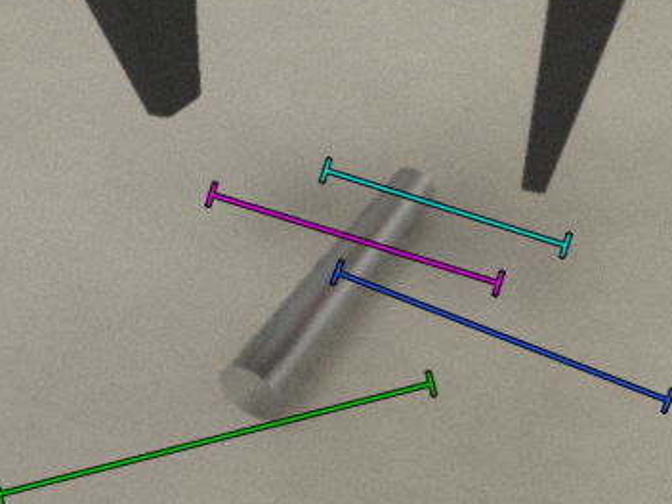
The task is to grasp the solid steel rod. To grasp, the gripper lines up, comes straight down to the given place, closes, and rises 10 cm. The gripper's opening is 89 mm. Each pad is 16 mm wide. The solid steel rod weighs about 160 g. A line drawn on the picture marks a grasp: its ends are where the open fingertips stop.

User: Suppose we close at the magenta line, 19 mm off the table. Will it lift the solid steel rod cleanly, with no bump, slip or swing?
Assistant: No.
